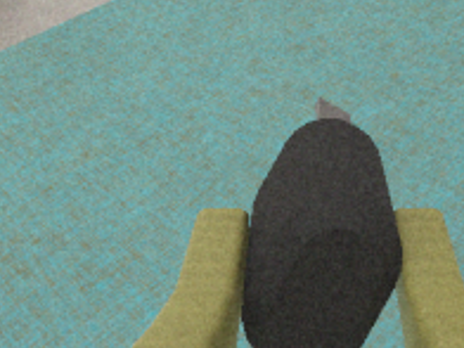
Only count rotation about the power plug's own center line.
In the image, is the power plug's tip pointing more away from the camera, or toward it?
away
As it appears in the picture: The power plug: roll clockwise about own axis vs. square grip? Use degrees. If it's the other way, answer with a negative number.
30
